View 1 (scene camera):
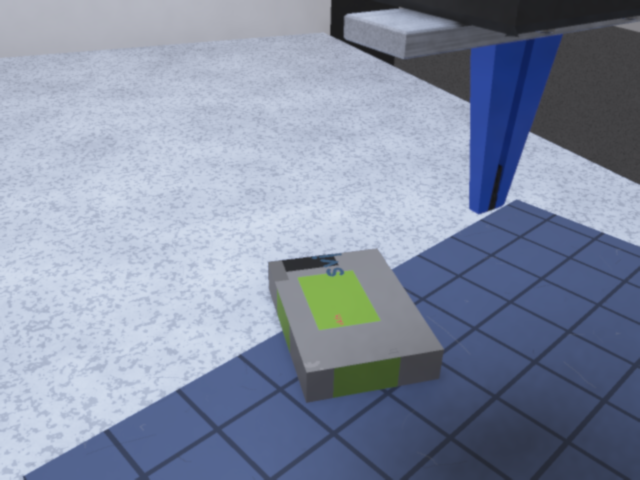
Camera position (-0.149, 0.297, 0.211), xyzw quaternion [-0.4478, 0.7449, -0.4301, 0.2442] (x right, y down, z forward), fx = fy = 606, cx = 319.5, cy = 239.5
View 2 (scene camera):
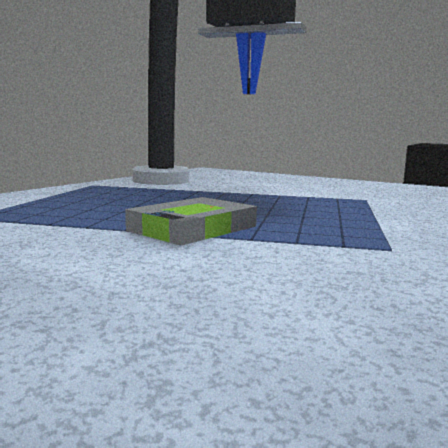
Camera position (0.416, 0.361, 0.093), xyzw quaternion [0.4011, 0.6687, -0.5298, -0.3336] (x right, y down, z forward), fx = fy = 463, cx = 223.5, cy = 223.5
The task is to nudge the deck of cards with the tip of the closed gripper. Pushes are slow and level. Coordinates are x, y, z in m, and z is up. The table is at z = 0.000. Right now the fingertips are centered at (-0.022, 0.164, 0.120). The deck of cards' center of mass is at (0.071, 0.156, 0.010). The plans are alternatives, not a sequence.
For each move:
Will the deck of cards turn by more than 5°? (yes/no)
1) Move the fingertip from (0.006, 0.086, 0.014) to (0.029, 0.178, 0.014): yes
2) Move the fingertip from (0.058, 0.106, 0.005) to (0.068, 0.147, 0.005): no
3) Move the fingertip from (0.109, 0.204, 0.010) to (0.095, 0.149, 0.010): yes
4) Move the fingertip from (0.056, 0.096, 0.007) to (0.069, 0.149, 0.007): no
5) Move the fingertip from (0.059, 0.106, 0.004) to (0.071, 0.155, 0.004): no
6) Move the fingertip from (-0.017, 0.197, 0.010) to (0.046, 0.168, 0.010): no
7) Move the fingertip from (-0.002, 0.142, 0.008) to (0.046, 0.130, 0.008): yes
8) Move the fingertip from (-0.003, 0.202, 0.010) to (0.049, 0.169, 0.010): no
